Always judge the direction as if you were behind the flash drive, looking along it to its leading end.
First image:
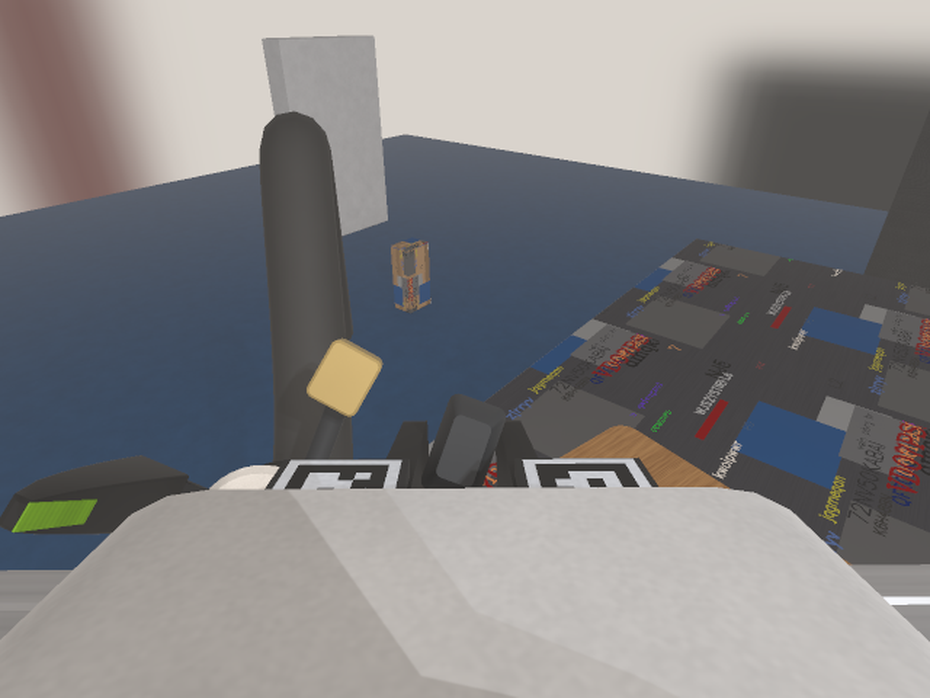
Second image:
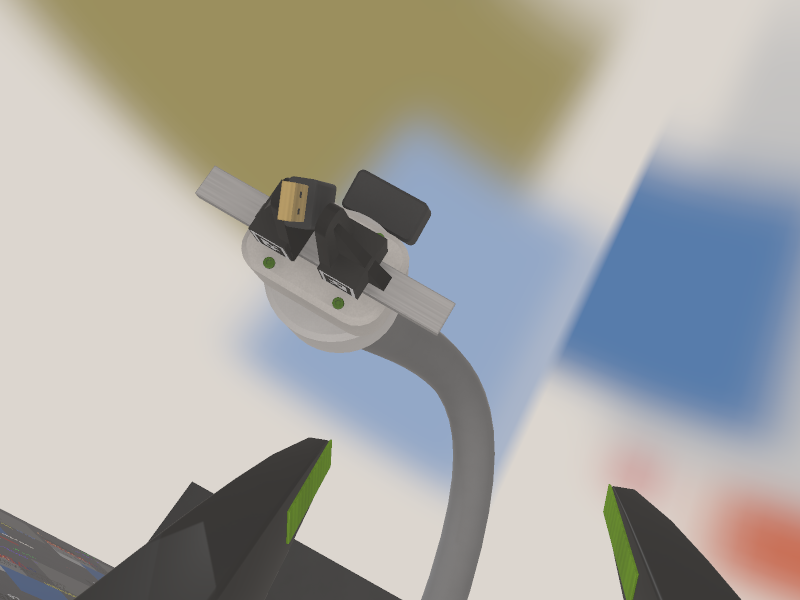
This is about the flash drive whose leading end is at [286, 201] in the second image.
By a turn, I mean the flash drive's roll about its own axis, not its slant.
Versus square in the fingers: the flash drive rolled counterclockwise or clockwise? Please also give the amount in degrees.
clockwise, 20°

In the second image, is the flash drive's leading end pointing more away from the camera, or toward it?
toward
